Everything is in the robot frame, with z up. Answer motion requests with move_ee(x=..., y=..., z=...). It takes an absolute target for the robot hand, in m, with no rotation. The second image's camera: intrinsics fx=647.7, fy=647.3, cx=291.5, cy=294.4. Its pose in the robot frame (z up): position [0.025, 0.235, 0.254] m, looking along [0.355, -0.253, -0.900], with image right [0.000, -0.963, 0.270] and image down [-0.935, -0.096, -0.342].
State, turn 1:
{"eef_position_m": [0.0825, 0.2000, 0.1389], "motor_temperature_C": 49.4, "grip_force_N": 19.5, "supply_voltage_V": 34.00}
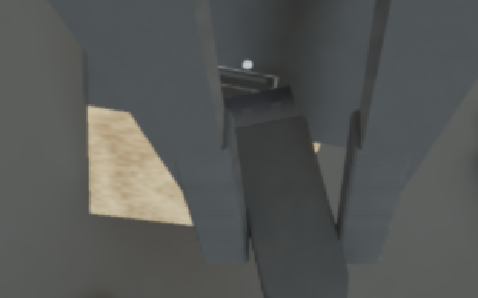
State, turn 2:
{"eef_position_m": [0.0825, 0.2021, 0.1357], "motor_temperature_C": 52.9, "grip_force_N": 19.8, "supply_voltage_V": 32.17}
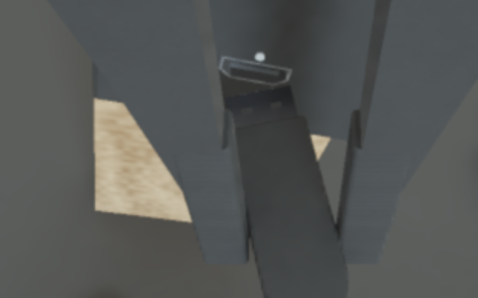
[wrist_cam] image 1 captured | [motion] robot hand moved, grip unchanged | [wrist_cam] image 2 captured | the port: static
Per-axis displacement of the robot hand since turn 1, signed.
[0.0000, 0.0021, -0.0032]
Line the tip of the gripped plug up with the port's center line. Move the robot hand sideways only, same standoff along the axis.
move_ee(x=0.0825, y=0.2020, z=0.1312)
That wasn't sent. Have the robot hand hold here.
move_ee(x=0.0825, y=0.2021, z=0.1357)
